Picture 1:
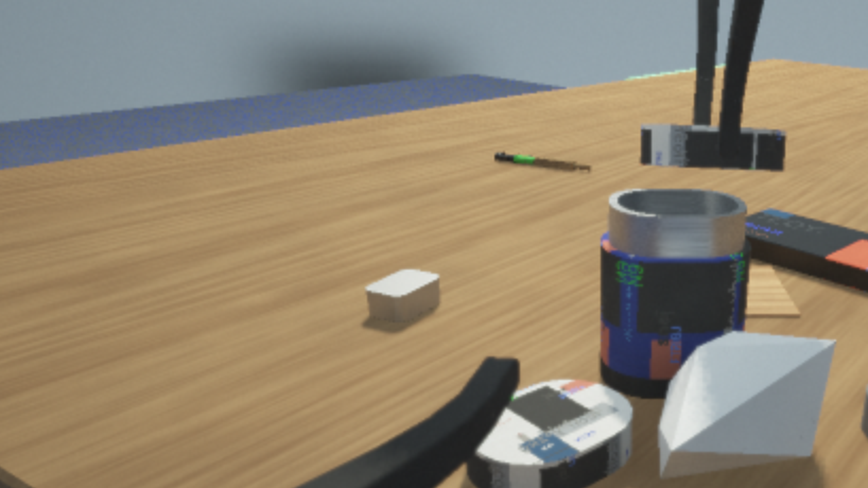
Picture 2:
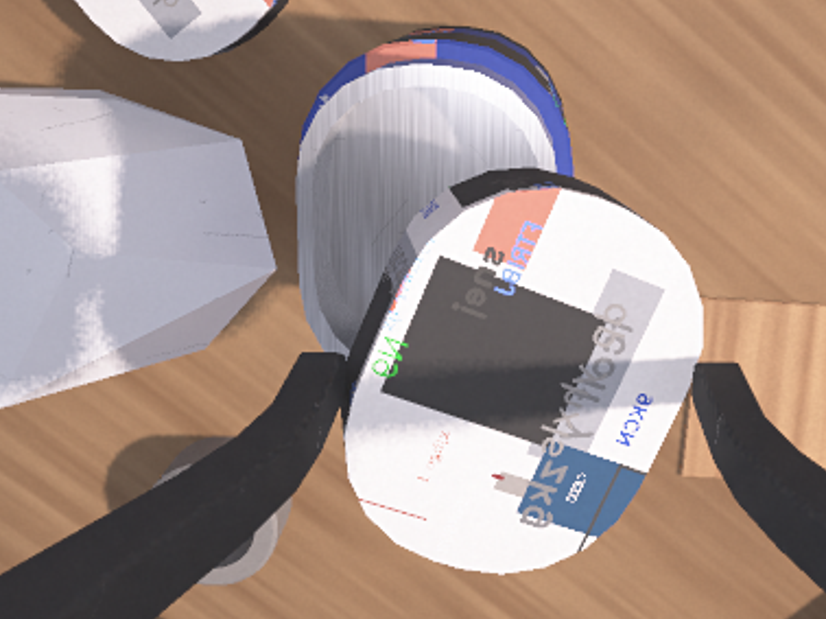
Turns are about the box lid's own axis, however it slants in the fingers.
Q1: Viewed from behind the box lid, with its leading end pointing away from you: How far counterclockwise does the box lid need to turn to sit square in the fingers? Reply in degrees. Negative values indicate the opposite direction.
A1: +23
